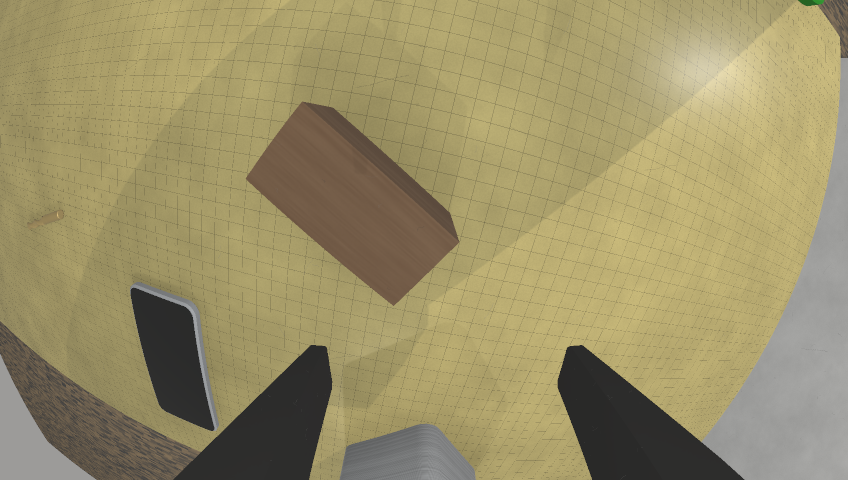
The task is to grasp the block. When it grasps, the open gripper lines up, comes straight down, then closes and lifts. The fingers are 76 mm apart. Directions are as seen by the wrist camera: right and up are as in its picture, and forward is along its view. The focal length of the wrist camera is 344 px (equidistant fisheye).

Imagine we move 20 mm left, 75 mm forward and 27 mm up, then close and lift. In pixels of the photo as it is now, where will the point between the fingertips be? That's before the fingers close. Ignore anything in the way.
[400, 266]

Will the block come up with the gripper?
No

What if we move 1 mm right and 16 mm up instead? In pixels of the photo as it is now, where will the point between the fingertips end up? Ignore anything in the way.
[454, 322]

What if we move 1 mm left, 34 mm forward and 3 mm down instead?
[441, 346]
